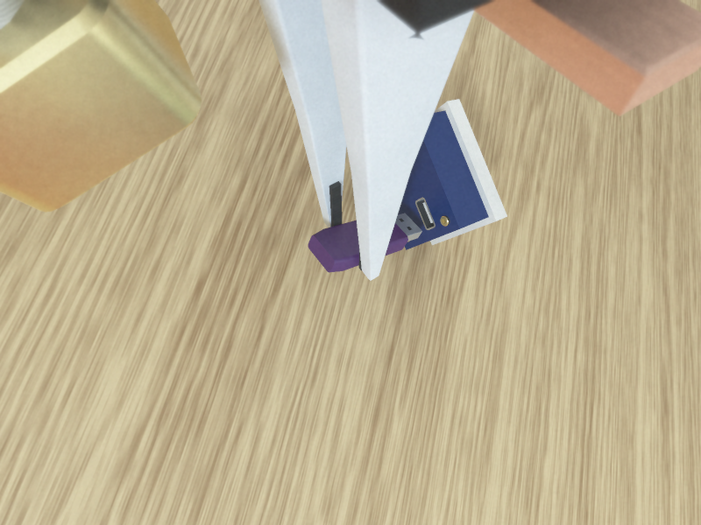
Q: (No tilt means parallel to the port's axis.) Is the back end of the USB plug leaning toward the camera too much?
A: Yes
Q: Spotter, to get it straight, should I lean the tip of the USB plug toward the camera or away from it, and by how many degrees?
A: Toward the camera, 8°
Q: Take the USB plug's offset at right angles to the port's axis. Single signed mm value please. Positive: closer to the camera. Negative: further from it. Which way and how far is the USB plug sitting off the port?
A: -3
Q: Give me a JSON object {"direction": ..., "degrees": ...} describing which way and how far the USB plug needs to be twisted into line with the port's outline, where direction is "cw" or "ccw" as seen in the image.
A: {"direction": "cw", "degrees": 28}
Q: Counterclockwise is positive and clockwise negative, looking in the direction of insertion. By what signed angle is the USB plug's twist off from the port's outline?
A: +28°
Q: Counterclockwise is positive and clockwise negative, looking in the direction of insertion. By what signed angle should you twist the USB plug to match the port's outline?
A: -28°
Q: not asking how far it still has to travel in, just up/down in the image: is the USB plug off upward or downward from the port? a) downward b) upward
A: a
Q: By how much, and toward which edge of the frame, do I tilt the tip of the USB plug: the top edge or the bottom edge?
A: 2° toward the top edge
